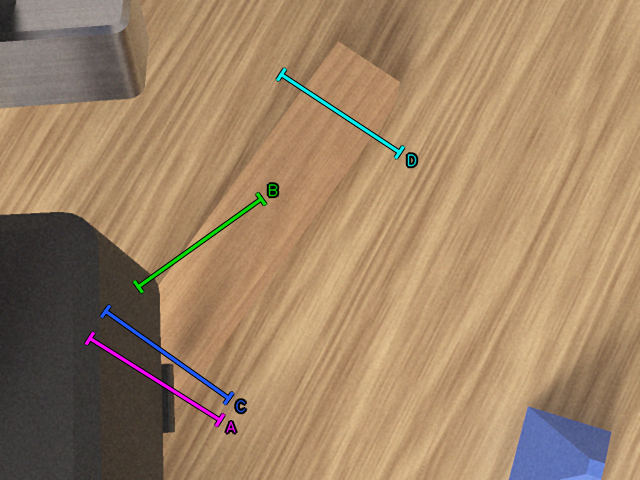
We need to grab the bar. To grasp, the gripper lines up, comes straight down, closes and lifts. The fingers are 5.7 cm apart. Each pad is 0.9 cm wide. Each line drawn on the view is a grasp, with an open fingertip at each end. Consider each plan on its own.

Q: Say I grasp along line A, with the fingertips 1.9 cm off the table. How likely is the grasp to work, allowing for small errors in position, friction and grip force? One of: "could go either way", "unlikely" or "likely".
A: likely

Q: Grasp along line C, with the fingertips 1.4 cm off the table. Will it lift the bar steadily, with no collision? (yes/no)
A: yes

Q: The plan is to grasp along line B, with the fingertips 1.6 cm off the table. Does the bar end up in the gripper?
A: No
